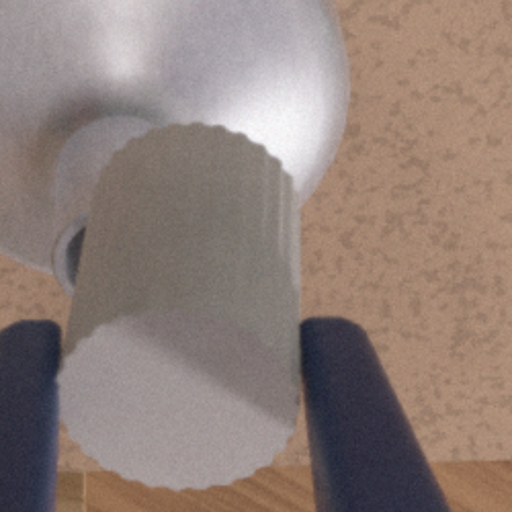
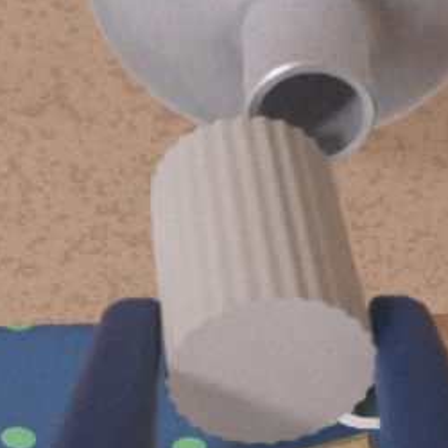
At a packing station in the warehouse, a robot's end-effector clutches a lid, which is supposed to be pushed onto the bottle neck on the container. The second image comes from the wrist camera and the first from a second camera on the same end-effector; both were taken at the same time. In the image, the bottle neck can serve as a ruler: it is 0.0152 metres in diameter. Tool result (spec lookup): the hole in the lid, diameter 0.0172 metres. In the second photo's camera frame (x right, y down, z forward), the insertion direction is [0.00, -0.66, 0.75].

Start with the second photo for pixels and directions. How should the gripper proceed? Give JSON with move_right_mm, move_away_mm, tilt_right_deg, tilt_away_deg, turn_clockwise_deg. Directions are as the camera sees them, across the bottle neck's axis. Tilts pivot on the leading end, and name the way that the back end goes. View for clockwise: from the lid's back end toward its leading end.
{"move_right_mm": 8.5, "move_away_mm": -8.3, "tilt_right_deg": -5, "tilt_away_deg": 0, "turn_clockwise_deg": 0}
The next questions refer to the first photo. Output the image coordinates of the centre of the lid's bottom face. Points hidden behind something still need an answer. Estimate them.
(195, 210)
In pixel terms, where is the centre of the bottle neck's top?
(120, 262)
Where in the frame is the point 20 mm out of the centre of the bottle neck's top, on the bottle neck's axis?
(119, 386)
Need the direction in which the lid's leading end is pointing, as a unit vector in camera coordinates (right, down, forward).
[0.09, -0.60, 0.79]
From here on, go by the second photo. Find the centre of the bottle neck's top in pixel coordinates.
(310, 117)
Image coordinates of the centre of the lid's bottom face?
(241, 190)
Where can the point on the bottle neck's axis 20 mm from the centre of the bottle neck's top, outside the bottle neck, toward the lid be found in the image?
(320, 231)
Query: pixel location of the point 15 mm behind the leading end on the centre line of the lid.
(255, 276)
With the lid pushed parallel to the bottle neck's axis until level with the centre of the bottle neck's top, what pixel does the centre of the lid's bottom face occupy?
(241, 177)
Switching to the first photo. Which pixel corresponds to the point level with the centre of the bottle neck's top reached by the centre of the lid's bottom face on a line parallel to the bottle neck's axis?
(194, 196)
